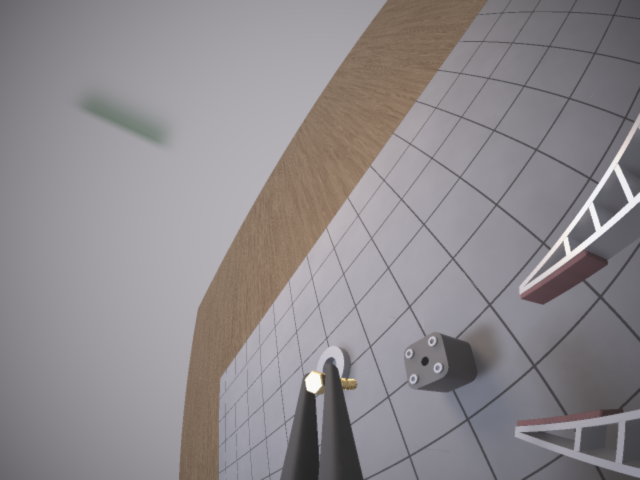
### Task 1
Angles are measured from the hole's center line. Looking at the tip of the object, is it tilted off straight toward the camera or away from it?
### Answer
Away

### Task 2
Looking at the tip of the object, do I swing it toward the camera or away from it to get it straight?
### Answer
Toward

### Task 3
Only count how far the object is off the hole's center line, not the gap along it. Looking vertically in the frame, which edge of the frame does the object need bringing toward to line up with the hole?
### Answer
The top edge

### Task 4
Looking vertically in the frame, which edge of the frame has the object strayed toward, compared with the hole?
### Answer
The bottom edge

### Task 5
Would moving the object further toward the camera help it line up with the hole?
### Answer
No

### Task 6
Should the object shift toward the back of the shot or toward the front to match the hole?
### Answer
Toward the back

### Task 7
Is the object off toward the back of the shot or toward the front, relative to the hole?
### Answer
Toward the front

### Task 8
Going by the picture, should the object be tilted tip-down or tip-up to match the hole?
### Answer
tip-down

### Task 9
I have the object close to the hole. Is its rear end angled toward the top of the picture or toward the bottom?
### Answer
Bottom
